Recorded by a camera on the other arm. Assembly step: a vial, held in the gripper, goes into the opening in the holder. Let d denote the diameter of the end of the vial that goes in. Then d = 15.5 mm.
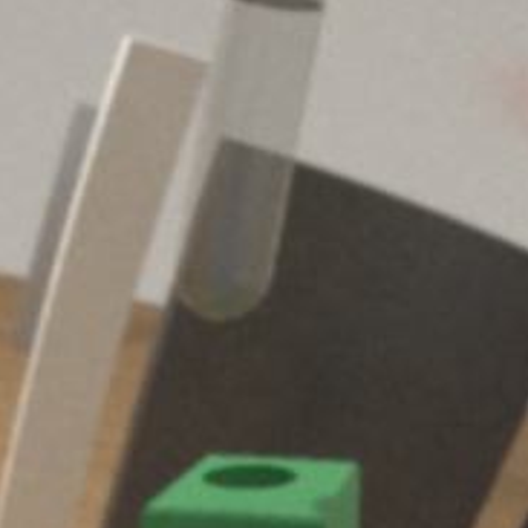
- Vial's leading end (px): x=213, y=316
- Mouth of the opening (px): x=250, y=476
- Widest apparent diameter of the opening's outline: 97 px
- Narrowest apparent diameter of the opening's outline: 25 px
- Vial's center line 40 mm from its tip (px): x=258, y=78
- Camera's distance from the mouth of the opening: 15.1 cm
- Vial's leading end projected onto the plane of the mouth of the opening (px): x=217, y=470

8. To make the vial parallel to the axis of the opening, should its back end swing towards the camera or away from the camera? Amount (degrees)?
Away, 2 degrees

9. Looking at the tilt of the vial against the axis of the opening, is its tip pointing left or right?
Left

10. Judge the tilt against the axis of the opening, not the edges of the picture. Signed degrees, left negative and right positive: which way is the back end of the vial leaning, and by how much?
+11°

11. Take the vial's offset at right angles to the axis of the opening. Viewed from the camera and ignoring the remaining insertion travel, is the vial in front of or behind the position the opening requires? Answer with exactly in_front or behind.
behind

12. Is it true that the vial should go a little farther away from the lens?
No
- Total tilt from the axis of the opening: 11 degrees
